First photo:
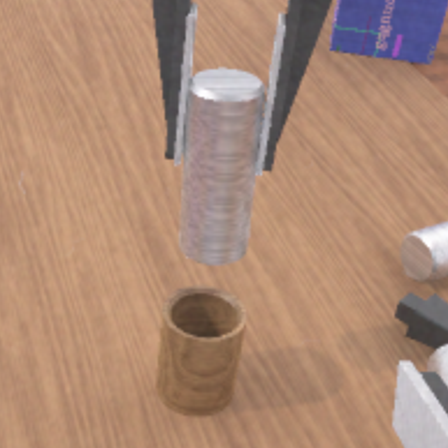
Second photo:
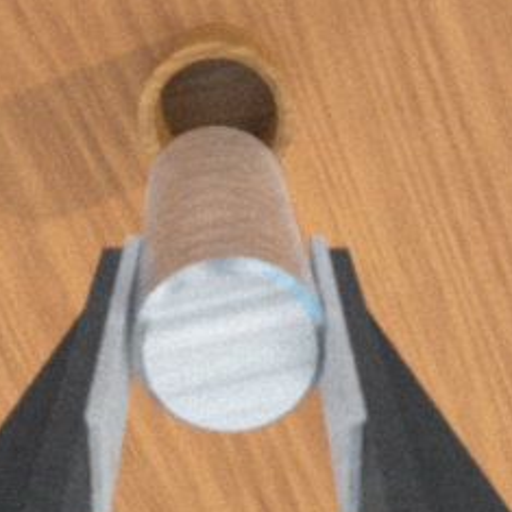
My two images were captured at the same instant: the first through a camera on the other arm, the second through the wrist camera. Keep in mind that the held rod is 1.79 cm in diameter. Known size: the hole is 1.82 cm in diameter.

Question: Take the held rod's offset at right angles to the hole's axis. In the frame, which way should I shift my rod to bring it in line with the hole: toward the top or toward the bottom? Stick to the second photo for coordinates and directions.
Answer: top
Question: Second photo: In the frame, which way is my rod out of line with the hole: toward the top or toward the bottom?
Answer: bottom
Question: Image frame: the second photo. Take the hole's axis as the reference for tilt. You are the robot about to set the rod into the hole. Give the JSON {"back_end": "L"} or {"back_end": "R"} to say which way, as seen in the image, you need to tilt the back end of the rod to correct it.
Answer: {"back_end": "L"}
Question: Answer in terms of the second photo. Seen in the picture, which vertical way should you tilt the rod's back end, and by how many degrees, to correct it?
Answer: Up, 4.5°
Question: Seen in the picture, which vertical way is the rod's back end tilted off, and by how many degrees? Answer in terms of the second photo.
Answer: Down, 4.5°
